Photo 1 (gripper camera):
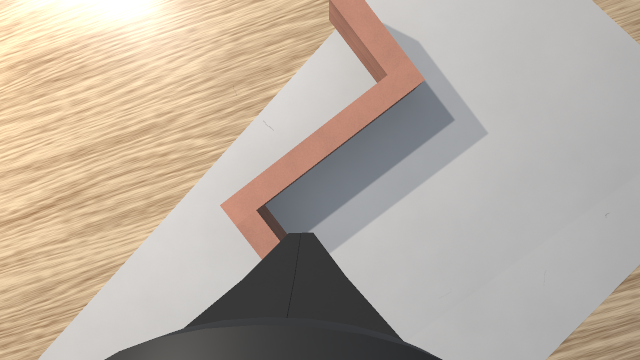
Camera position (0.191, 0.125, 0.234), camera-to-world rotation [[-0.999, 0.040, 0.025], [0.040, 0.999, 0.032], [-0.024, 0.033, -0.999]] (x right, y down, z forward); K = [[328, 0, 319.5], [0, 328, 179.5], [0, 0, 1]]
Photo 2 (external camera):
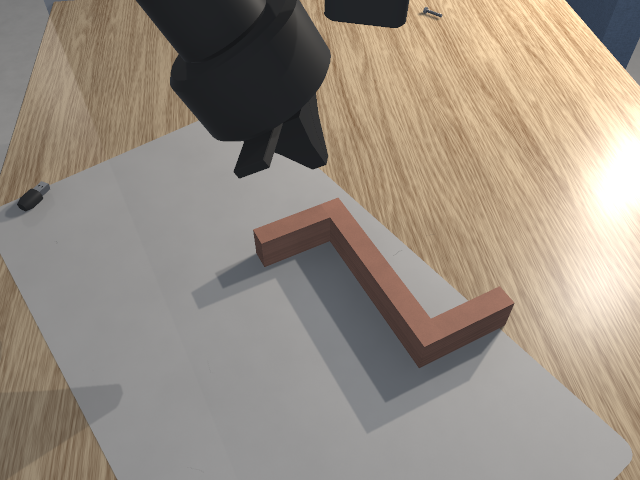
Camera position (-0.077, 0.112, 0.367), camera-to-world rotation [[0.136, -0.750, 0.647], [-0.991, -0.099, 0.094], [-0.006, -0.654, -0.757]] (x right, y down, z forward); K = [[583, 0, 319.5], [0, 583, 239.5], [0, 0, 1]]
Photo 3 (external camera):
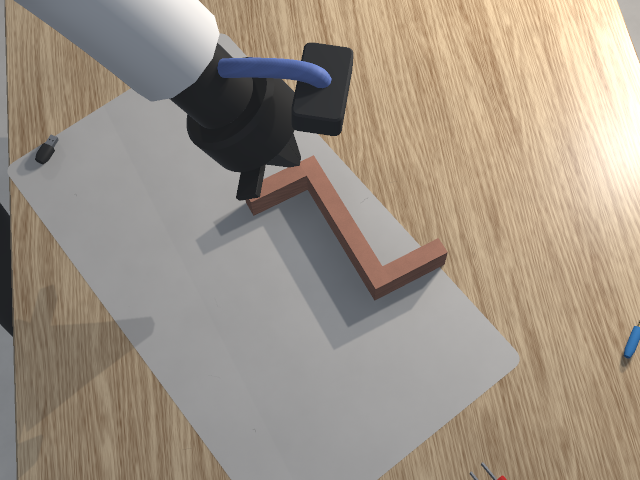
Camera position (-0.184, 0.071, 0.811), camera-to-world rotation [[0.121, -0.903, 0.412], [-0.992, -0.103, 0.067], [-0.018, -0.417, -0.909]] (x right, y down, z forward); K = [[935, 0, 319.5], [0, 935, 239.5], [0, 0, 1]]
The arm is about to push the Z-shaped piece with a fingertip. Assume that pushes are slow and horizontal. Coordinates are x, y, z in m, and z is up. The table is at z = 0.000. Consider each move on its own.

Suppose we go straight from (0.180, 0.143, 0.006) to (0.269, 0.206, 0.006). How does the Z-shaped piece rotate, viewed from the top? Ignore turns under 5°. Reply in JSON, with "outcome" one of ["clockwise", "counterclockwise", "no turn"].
{"outcome": "clockwise"}

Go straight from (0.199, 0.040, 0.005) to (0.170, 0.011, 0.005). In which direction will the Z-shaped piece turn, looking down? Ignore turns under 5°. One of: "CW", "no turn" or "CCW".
CW

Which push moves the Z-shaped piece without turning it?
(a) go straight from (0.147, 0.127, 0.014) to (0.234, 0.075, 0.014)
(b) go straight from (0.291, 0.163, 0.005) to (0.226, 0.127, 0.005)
(b)

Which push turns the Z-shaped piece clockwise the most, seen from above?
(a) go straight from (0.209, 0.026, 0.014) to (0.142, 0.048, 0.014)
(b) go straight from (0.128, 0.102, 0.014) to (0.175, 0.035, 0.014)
(a)
